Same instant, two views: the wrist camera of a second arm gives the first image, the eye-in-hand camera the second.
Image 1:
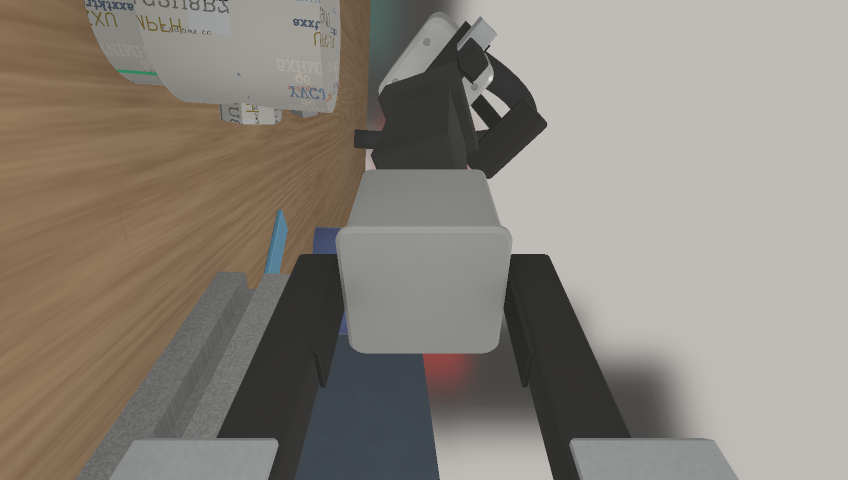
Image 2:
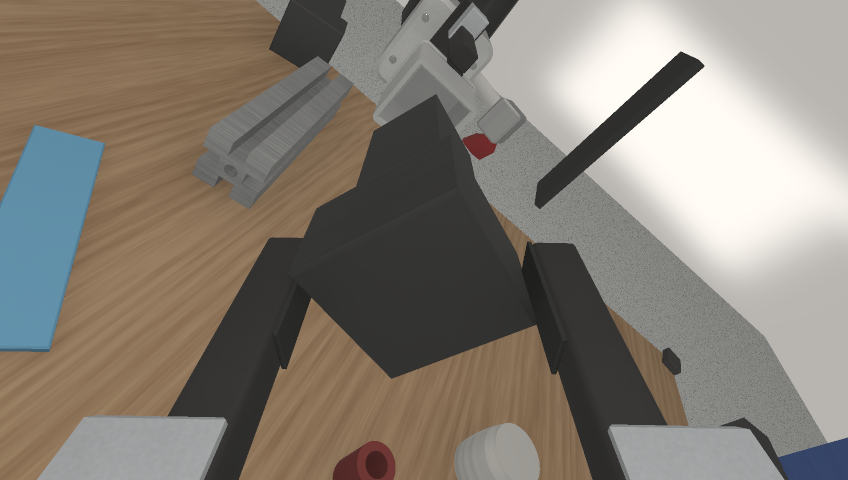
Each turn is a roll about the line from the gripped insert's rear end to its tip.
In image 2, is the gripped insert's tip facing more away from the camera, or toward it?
Away
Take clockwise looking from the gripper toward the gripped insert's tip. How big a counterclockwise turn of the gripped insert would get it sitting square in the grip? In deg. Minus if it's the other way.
-31.4
